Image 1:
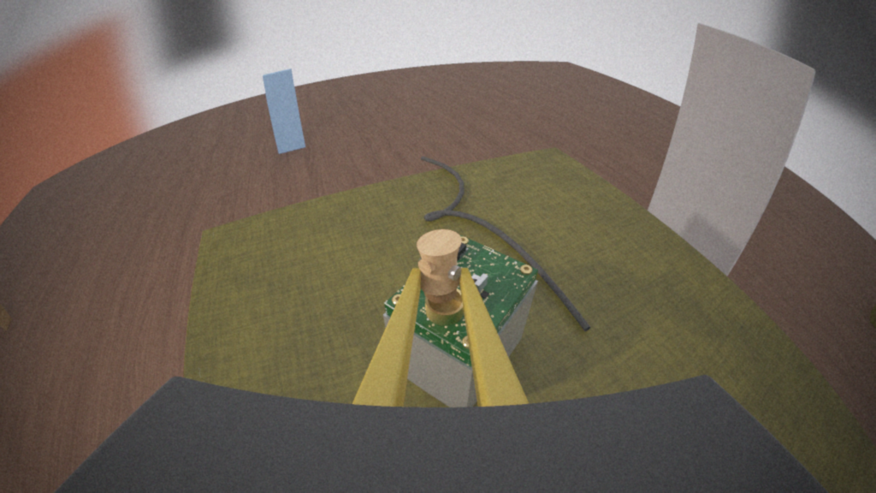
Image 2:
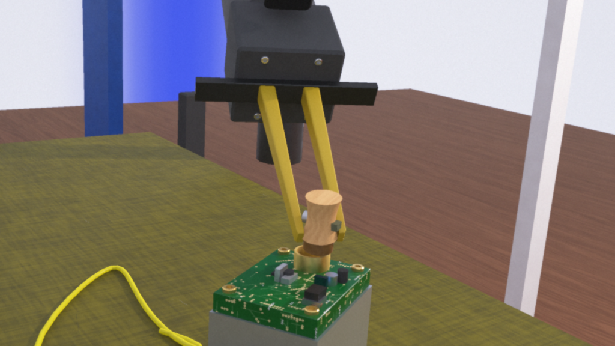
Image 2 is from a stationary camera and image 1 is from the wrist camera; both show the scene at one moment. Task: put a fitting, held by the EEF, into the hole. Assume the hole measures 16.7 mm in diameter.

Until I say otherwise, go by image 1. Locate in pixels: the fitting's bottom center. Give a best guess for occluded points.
(440, 292)
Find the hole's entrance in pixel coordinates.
(445, 299)
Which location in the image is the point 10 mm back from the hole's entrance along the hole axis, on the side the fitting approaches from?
(445, 285)
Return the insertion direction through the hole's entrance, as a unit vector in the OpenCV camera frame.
[0.01, 0.77, 0.64]
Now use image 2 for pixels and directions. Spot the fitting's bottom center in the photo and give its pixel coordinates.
(317, 249)
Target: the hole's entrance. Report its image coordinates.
(312, 251)
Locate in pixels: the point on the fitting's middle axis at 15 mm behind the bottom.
(320, 223)
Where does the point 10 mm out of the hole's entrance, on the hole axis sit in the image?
(313, 233)
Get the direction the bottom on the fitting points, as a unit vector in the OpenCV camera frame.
[-0.10, 0.93, 0.35]
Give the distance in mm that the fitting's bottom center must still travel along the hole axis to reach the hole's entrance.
2.1 mm
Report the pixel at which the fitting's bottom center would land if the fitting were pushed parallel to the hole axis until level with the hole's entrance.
(317, 253)
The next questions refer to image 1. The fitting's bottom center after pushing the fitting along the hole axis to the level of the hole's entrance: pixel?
(440, 295)
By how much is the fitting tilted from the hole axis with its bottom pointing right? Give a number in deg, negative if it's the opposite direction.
+1.1
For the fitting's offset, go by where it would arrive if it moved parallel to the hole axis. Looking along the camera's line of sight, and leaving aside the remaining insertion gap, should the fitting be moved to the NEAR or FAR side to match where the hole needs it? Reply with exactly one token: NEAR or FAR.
NEAR
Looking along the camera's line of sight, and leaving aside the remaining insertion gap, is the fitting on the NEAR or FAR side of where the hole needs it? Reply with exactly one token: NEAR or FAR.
FAR
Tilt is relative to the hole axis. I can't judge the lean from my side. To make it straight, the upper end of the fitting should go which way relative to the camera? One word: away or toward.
toward
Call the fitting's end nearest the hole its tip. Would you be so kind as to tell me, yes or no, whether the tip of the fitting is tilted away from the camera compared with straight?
No
